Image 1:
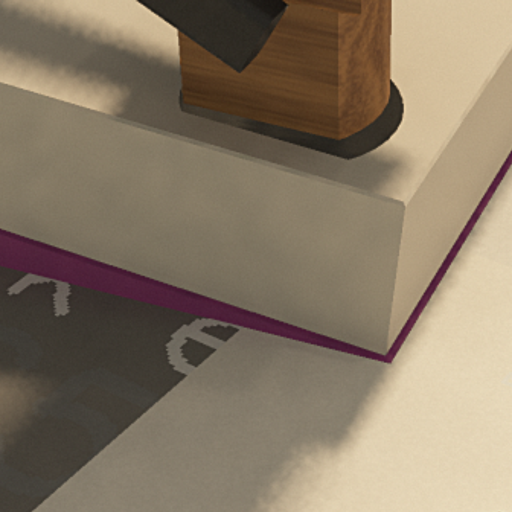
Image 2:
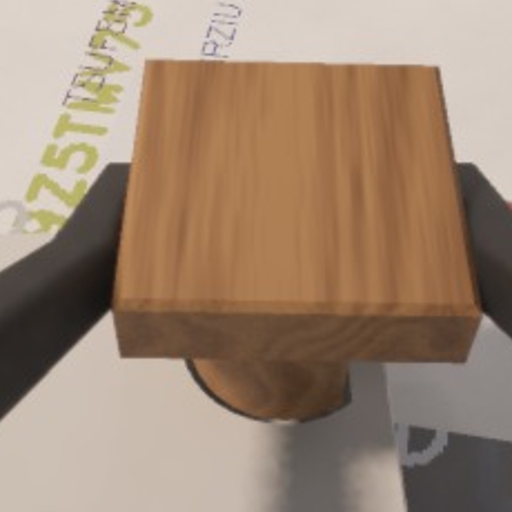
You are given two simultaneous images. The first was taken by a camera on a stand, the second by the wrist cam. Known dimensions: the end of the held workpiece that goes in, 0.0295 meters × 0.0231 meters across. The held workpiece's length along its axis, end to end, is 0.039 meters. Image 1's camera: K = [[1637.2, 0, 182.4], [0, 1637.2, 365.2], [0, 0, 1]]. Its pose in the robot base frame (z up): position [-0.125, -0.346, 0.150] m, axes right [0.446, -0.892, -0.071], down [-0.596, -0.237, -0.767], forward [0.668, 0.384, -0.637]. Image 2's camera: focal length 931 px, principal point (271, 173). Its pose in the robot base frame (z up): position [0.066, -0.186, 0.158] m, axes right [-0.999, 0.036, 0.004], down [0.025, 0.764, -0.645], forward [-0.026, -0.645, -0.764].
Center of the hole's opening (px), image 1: (291, 100)
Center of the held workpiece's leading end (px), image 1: (286, 91)
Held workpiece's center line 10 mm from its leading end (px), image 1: (284, 29)
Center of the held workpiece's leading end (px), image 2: (283, 332)
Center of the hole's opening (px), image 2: (282, 333)
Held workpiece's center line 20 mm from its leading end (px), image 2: (288, 257)
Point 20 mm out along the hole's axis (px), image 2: (283, 250)
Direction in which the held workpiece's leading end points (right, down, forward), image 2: [-0.03, 0.66, 0.75]
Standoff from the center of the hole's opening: 1 mm
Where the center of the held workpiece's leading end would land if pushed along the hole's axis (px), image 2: (283, 338)
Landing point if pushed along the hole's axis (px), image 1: (285, 99)
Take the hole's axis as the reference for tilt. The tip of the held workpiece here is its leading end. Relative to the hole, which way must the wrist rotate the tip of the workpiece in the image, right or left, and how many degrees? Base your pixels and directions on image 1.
Left, 5 degrees
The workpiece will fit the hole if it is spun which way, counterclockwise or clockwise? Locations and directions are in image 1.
counterclockwise
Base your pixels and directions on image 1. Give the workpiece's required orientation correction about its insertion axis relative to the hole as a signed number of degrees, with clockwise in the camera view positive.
-2°
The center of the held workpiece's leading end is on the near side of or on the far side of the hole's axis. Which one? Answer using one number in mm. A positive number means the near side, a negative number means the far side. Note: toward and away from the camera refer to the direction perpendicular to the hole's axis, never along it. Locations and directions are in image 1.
0
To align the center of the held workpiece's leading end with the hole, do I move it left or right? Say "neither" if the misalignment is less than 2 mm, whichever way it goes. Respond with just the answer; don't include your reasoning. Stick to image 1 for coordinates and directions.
neither
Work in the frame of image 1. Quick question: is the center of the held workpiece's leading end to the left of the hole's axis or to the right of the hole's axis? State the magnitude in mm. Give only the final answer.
1 mm left
